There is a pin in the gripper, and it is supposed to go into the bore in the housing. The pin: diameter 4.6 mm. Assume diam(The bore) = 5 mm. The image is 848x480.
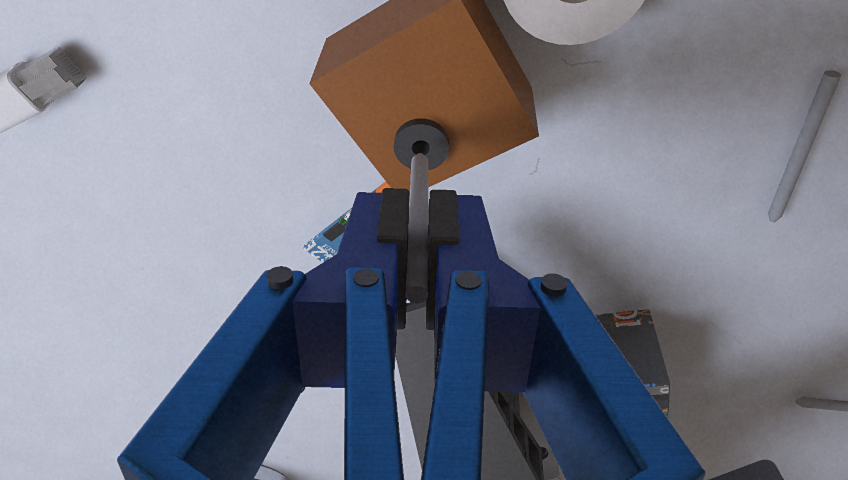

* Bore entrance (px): (421, 148)
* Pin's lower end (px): (420, 156)
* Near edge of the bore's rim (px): (421, 140)
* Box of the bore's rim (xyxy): [412, 140, 430, 155]
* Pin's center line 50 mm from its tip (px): (417, 276)
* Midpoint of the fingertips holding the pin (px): (418, 234)
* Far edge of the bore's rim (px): (420, 155)
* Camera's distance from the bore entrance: 18.5 cm
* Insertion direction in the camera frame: [0.05, -0.66, 0.75]
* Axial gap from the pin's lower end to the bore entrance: 7.1 mm
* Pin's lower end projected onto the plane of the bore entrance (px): (421, 142)
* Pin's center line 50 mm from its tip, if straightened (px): (407, 290)
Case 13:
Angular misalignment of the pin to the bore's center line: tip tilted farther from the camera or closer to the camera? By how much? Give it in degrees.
Farther, 5°
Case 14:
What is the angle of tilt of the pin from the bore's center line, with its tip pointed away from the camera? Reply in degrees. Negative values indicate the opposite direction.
5
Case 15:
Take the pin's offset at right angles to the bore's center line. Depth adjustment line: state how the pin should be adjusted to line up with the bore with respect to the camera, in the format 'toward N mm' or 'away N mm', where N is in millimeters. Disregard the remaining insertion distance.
away 2.0 mm
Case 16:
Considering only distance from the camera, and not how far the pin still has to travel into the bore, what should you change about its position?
Move it farther from the camera
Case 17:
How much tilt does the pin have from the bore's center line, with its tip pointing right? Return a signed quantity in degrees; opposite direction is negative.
-2
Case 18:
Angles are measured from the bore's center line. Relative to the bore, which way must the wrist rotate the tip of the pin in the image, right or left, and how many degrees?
Right, 2 degrees
